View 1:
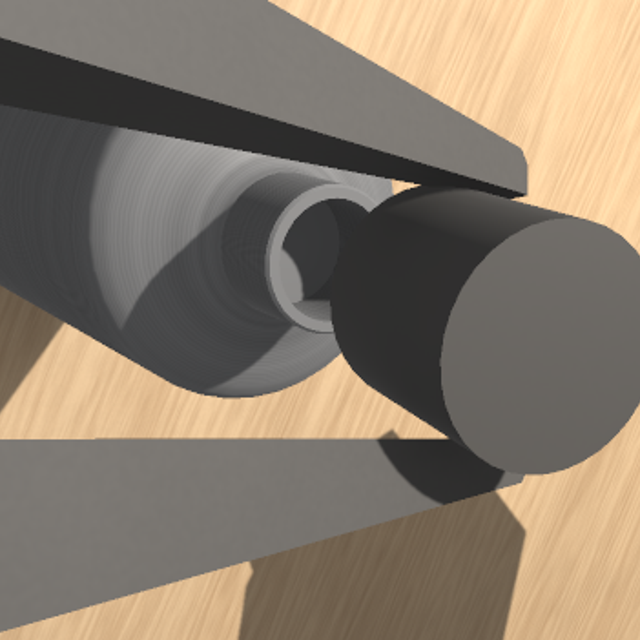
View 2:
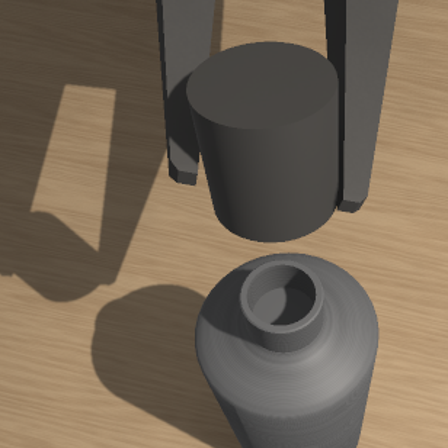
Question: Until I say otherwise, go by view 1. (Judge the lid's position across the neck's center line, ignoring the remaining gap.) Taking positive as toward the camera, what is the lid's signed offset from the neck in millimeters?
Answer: +6.1 mm
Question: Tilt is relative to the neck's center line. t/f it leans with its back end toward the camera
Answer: true
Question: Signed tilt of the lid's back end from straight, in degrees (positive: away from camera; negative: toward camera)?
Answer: -10°
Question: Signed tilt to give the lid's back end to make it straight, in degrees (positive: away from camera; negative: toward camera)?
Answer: +10°
